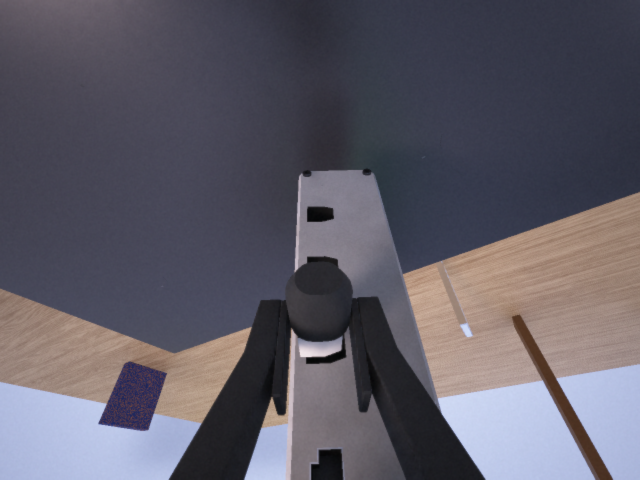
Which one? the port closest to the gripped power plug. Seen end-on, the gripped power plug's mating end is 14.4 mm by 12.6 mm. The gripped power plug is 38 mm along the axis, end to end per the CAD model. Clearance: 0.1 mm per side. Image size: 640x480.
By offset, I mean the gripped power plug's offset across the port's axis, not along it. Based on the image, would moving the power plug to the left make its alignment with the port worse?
Yes
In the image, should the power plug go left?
No
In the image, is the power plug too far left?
Yes
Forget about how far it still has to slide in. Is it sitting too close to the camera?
No
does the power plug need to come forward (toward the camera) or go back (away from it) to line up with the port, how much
forward, 0.9 mm
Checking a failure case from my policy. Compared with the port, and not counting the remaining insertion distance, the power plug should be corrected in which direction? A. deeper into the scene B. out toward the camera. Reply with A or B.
B
